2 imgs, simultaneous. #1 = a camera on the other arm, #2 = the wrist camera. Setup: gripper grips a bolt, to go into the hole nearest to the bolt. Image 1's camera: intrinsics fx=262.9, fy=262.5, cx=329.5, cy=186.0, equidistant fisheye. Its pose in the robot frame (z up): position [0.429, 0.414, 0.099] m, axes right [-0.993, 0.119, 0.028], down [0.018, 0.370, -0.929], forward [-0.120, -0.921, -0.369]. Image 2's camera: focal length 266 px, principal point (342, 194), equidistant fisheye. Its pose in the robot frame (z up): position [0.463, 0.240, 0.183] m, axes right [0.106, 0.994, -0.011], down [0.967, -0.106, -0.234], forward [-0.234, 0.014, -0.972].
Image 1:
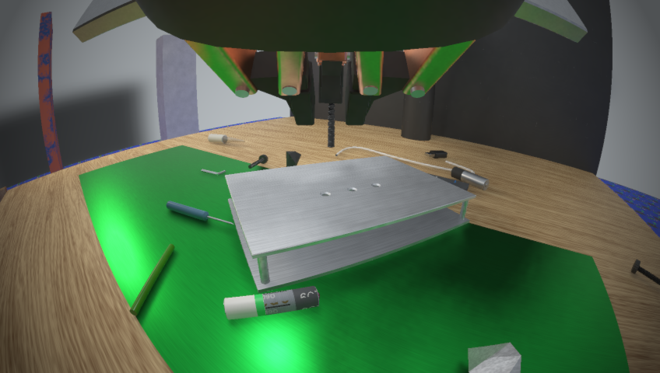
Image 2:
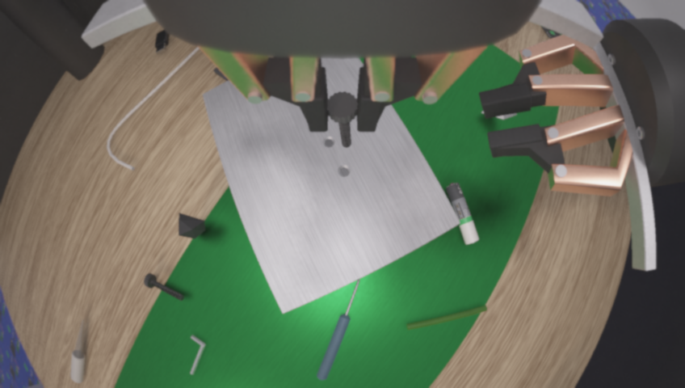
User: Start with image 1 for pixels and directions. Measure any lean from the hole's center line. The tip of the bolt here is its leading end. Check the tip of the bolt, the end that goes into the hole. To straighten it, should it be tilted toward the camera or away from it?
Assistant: Away from it
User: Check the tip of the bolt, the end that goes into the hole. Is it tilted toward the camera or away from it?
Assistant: Toward the camera
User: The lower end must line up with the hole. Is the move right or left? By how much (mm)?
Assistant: Left, 3.1 mm
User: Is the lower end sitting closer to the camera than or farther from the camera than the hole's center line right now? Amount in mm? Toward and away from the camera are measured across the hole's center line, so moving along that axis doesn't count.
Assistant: Closer, 1.5 mm
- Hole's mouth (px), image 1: (325, 194)
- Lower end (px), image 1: (331, 146)
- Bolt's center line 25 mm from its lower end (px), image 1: (331, 108)
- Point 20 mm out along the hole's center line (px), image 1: (325, 167)
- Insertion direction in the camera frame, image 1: [-0.03, 0.93, 0.37]
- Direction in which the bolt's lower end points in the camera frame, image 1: [-0.01, 0.95, 0.32]
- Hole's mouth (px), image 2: (343, 170)
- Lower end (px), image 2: (346, 143)
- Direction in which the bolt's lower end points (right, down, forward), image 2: [0.06, 0.22, 0.97]
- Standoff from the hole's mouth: 34.5 mm
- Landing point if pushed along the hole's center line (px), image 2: (346, 166)
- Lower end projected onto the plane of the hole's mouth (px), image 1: (329, 195)
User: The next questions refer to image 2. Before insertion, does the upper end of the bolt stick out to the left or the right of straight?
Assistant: left
